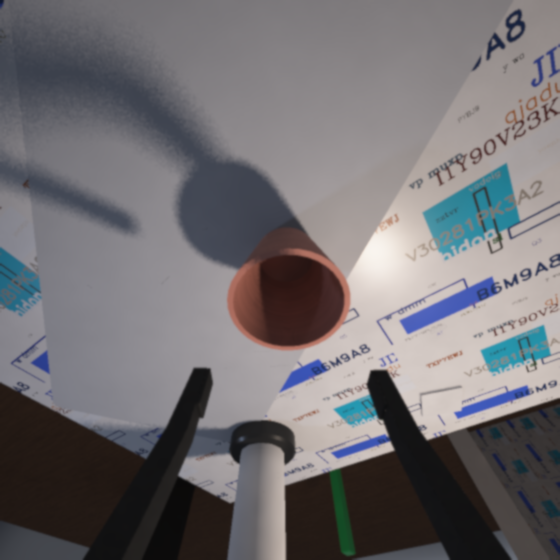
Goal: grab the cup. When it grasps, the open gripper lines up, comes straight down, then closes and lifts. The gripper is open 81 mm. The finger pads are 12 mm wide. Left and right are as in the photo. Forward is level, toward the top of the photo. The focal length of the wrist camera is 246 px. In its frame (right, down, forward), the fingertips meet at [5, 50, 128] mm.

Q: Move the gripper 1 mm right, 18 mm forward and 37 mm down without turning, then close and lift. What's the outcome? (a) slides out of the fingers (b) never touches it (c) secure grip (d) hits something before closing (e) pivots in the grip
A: c

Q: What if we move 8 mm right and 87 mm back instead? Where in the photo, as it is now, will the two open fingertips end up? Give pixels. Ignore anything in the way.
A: [240, 460] and [356, 461]
